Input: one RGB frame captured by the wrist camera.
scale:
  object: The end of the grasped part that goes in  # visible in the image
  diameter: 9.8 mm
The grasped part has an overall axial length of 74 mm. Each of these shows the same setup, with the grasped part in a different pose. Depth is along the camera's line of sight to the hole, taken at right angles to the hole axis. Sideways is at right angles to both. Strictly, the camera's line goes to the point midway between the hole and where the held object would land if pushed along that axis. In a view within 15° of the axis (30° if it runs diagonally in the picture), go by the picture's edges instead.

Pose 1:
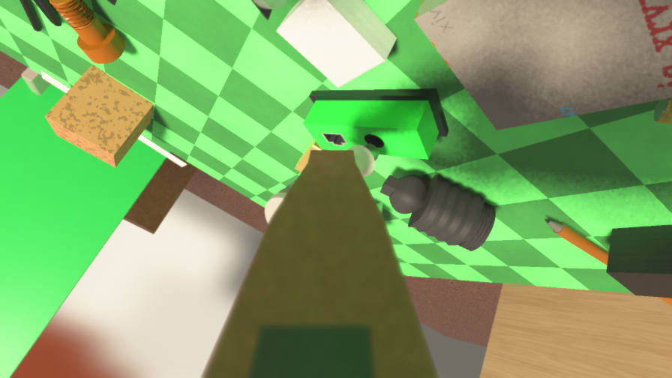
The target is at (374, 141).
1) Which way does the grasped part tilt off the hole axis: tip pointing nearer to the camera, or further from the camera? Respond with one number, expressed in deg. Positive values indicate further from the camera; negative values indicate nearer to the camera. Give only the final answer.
32
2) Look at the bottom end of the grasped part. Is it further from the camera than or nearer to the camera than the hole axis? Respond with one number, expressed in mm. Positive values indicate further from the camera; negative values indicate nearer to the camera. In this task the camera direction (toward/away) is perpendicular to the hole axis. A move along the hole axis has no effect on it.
2
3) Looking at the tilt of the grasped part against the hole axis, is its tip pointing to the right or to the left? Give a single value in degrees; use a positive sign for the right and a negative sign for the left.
14
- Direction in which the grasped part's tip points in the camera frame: [0.49, -0.41, 0.77]

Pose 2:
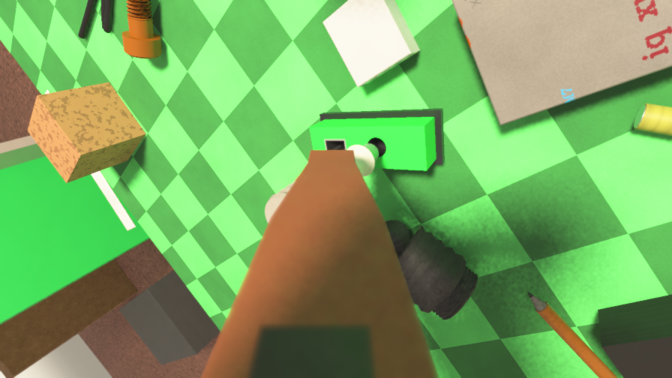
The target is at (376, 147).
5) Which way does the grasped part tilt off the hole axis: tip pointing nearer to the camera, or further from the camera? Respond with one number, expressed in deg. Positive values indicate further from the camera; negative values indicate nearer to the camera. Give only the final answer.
0
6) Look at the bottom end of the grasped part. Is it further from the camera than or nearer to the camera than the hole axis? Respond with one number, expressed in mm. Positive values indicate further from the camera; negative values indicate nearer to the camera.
0
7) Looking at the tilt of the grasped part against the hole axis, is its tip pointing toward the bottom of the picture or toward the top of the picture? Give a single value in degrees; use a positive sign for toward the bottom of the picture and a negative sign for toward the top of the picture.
0
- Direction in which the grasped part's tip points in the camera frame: [0.49, -0.41, 0.77]

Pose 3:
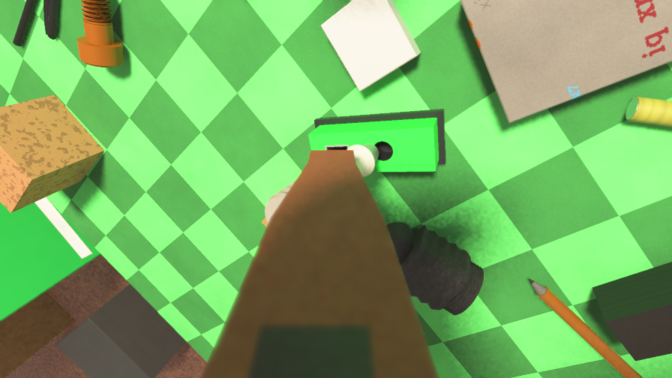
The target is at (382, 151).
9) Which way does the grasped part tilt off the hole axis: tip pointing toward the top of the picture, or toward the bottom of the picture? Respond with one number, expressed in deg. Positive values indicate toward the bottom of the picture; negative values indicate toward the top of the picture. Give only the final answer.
0
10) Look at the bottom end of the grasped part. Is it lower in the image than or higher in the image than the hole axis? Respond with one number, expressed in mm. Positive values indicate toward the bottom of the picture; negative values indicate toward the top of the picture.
-1
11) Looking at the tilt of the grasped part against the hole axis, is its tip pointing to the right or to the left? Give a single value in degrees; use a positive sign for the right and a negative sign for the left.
10
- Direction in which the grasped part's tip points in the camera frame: [0.49, -0.41, 0.77]

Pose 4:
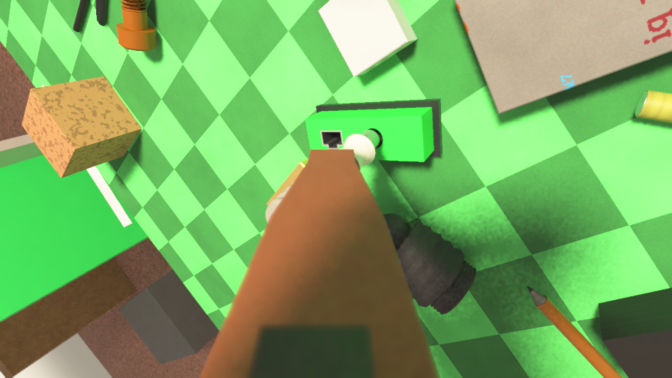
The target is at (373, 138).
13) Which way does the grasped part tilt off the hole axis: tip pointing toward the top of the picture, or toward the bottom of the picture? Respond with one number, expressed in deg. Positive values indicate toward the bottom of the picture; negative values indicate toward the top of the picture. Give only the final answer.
-8
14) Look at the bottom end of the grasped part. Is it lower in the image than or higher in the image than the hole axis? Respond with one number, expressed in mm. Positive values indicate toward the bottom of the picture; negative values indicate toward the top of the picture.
-2
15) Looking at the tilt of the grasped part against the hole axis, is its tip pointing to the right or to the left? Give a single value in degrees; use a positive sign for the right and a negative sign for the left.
0
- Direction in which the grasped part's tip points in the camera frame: [0.49, -0.52, 0.70]

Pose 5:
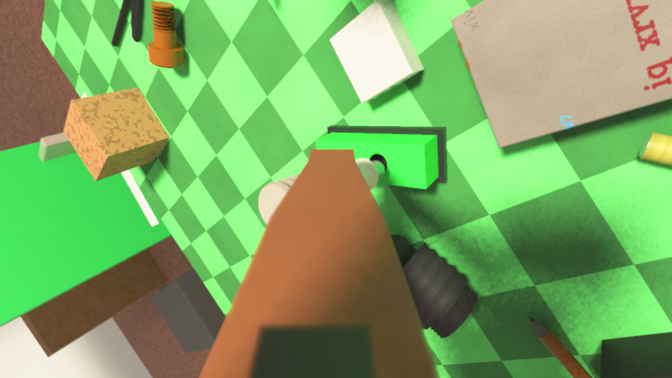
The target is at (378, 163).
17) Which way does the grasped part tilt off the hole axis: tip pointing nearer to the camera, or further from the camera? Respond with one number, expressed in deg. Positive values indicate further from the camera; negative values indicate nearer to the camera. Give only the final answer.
5
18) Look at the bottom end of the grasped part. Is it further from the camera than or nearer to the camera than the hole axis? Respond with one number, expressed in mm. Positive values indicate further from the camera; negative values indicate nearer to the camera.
-2
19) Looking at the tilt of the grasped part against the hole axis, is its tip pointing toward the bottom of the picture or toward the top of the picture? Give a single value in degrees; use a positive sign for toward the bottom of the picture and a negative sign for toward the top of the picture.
8
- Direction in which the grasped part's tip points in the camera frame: [0.58, -0.23, 0.78]

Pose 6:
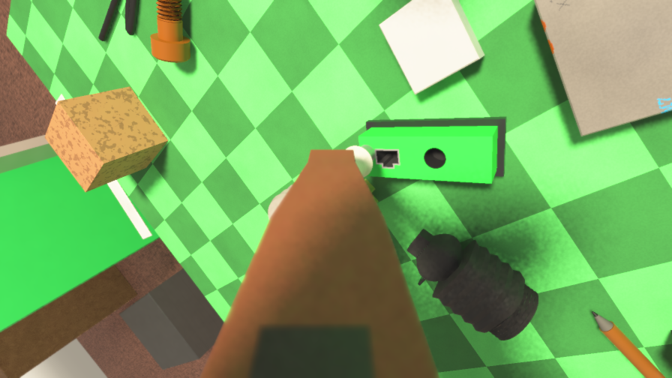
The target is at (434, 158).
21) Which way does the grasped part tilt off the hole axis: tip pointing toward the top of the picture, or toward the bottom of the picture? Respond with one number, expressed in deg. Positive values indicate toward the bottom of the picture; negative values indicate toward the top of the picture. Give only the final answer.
1
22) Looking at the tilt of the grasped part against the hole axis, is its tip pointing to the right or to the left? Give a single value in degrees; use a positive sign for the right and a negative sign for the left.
-2
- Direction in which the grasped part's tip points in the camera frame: [0.45, -0.40, 0.80]
